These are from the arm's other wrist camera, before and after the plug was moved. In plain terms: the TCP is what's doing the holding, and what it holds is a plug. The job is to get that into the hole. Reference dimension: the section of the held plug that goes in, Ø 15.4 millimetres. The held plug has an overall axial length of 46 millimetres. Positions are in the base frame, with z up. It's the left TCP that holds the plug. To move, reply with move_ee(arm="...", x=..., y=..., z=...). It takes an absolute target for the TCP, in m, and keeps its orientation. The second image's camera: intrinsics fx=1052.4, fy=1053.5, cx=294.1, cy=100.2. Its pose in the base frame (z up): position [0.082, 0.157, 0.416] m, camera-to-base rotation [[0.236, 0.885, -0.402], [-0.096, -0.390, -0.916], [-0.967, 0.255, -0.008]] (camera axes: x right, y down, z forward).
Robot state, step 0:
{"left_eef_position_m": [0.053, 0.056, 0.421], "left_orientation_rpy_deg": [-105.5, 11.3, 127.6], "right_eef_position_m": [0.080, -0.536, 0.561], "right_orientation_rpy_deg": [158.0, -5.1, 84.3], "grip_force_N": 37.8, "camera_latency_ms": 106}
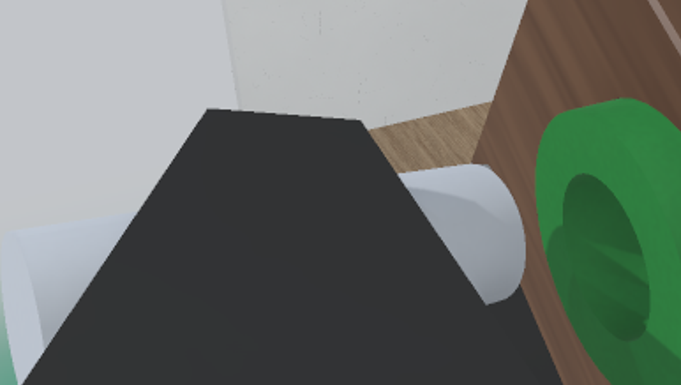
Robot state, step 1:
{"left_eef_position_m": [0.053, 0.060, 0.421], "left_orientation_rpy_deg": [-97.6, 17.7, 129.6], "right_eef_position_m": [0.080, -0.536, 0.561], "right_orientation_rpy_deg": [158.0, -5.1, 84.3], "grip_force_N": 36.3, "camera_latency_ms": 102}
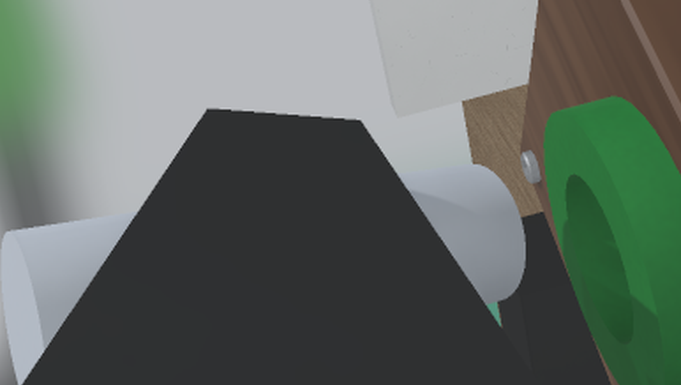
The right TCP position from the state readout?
[0.080, -0.536, 0.561]
